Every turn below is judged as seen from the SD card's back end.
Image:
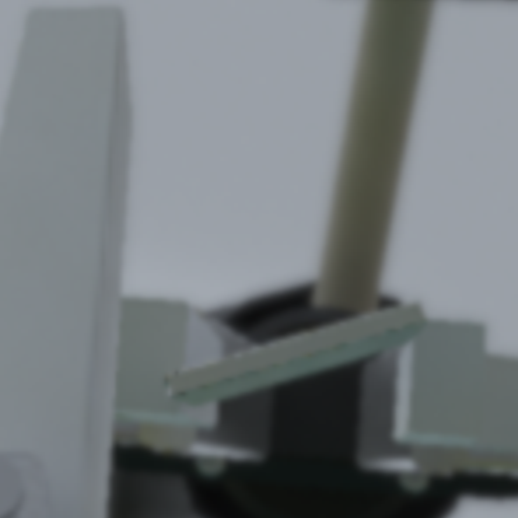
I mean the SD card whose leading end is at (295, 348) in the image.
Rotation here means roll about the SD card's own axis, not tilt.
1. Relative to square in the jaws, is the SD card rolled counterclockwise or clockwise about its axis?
Clockwise
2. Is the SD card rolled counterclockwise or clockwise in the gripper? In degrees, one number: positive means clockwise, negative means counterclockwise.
21
